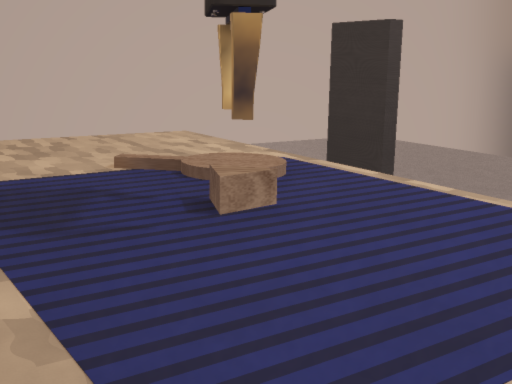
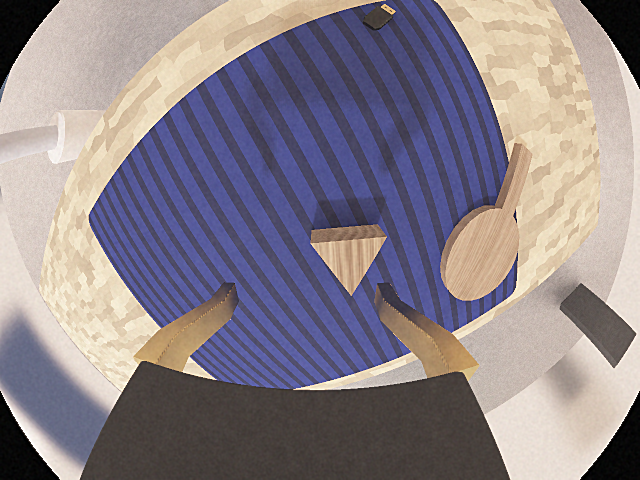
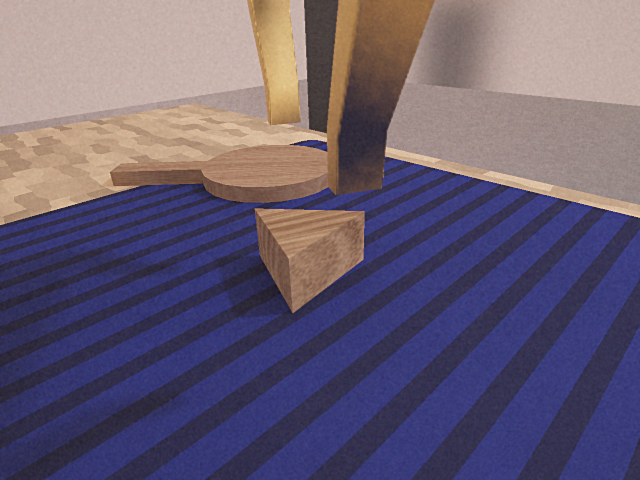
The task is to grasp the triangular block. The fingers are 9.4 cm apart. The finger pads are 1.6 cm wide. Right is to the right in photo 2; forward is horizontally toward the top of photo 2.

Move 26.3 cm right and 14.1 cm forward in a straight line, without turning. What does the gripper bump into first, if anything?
Nothing
